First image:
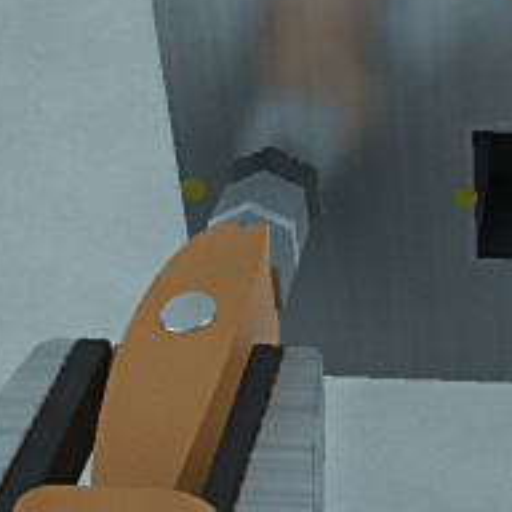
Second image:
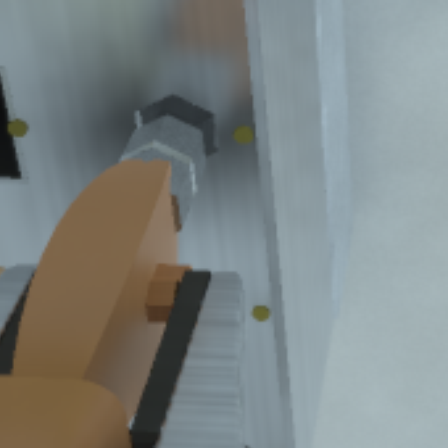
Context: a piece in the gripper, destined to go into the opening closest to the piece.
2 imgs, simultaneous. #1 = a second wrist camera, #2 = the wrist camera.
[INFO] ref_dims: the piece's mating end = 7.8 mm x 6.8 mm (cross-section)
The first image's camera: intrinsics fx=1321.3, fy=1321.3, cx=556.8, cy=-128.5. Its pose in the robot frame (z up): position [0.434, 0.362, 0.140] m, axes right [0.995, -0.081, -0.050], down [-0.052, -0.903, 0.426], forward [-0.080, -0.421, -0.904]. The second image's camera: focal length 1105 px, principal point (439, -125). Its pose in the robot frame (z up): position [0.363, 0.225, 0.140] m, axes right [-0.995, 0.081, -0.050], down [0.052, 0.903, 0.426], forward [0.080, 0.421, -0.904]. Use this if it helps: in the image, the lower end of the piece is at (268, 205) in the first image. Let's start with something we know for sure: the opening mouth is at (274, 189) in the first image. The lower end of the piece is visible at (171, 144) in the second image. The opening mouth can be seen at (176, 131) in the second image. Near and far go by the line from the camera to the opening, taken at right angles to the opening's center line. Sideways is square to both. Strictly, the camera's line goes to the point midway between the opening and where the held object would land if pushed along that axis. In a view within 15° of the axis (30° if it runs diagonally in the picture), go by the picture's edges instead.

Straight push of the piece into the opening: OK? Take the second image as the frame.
Yes. It's lined up and straight, so slide it straight in.
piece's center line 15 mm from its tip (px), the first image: (217, 339)
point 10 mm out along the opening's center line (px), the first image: (242, 272)
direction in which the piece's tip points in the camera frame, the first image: [0.05, -0.43, 0.90]
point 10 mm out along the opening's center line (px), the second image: (148, 200)
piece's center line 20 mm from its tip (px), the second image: (106, 300)
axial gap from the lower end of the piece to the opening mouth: 2.0 mm
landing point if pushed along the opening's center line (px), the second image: (176, 131)
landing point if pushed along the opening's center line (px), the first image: (274, 189)
